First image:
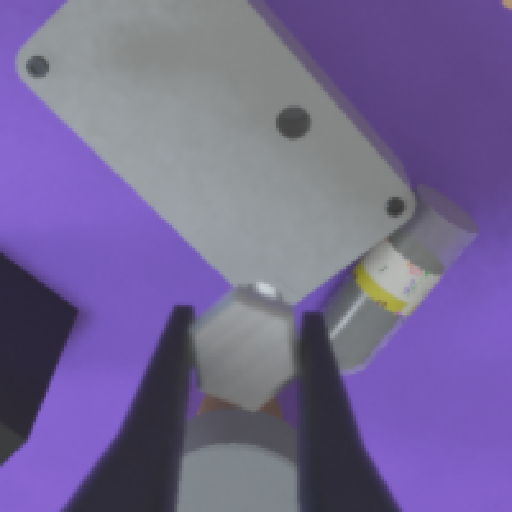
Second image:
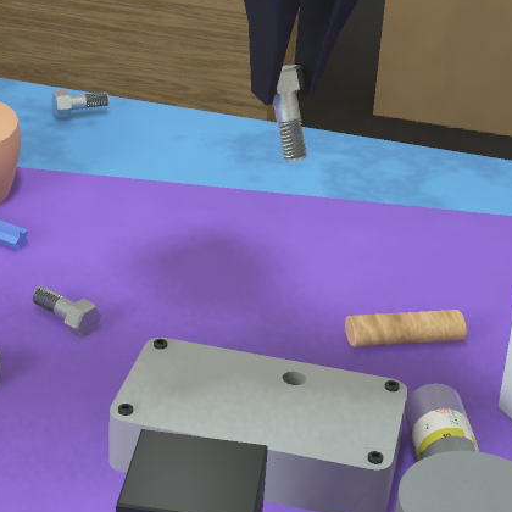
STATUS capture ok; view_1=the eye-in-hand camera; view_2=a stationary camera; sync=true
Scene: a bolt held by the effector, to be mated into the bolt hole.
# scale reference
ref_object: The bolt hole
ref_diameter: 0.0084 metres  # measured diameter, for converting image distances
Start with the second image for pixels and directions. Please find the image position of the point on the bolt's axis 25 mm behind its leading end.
(281, 81)
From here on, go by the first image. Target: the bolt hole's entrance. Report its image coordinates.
(293, 122)
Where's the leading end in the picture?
(258, 308)
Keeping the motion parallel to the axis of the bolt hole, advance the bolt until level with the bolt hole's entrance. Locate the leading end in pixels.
(264, 121)
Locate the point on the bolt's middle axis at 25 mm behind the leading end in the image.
(246, 346)
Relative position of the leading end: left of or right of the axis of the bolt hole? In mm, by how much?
Left, 7.1 mm
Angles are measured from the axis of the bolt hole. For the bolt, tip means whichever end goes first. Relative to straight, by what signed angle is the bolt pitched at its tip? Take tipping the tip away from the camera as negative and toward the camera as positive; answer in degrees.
-21°
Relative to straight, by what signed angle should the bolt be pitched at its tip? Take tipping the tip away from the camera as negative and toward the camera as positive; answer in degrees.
+21°
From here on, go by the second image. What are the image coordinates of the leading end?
(295, 158)
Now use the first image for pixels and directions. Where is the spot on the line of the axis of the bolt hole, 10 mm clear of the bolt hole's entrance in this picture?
(294, 136)
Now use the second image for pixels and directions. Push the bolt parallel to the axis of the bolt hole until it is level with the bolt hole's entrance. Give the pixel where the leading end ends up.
(277, 383)
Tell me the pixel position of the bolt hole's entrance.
(294, 378)
